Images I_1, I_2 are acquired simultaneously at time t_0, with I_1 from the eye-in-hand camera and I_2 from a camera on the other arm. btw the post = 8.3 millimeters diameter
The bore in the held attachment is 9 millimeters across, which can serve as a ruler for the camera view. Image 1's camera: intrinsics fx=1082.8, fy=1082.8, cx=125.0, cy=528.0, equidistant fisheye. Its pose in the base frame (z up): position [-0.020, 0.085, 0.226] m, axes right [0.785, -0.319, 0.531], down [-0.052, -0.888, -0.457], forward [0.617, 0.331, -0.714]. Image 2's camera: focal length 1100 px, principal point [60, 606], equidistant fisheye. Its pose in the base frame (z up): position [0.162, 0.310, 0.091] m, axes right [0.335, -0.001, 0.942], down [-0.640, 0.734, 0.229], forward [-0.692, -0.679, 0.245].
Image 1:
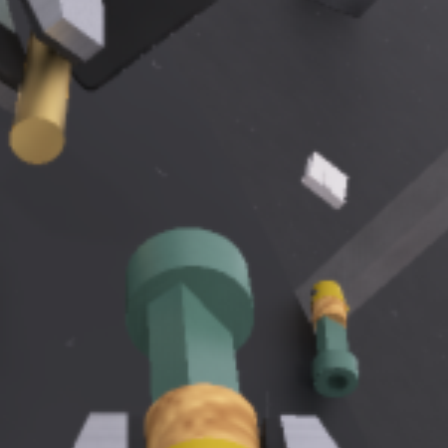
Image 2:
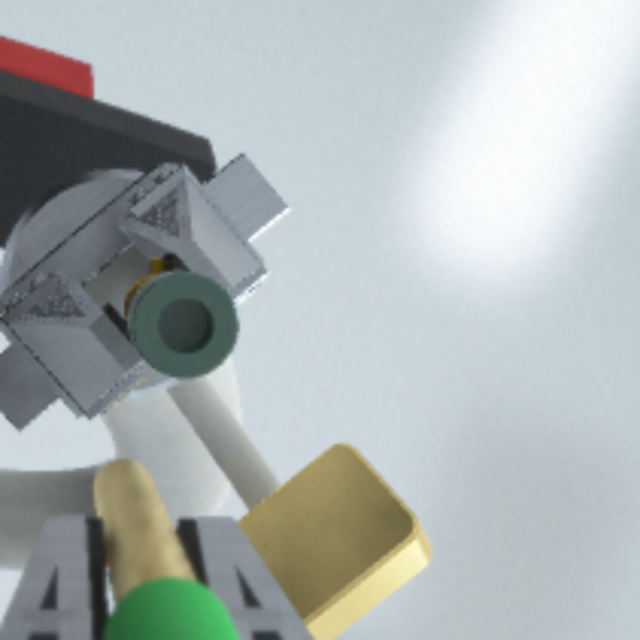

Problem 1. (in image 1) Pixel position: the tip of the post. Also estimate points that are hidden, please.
[36, 140]

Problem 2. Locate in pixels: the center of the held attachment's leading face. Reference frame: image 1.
[186, 278]

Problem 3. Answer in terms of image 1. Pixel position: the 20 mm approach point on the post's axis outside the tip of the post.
[28, 204]

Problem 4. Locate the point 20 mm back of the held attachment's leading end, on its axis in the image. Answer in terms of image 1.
[194, 368]

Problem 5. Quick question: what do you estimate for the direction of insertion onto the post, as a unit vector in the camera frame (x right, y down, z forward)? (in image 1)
[0.00, -0.74, 0.67]

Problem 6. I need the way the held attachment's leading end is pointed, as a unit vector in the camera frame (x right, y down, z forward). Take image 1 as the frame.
[-0.01, -0.74, 0.67]

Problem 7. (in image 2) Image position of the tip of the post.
[123, 488]

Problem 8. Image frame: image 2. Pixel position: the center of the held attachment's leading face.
[186, 326]

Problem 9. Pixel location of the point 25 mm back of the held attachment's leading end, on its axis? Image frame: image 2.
[168, 314]

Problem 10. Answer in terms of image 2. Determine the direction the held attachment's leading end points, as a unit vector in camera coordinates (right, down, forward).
[0.01, 0.33, -0.94]

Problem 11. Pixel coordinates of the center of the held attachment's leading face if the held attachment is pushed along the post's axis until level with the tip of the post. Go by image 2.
[210, 340]

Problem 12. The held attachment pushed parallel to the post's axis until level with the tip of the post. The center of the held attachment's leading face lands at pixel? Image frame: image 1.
[178, 186]

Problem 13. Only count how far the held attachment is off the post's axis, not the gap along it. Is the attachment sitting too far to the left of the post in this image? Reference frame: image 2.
No

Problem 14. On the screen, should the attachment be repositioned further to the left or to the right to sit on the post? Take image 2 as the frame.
It should be repositioned further to the left.

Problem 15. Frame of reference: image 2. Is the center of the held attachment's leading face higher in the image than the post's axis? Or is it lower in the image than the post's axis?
higher

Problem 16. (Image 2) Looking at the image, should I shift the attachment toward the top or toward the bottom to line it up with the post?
Shift it toward the bottom of the image.

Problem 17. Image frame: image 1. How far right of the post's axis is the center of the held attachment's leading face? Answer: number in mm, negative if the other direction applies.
22

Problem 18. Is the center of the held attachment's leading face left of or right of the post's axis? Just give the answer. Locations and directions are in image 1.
right
